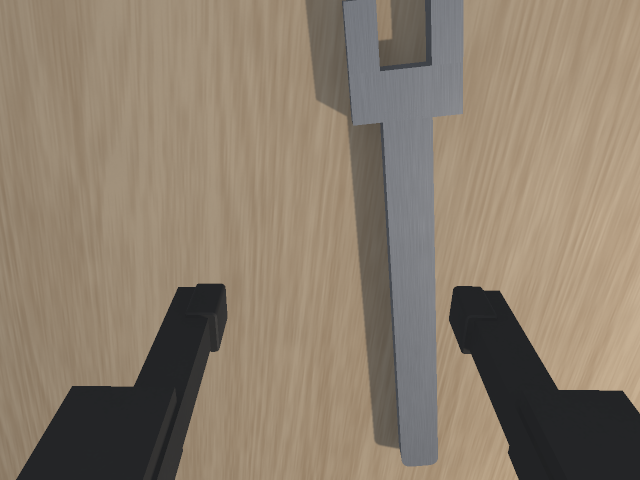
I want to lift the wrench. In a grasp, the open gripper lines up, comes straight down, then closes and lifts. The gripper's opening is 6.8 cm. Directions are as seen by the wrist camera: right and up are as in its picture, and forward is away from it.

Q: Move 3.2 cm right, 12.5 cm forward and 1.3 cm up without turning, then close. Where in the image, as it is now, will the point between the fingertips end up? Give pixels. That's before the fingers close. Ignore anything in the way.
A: (389, 250)

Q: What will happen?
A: It's held firmly, and lifts cleanly.
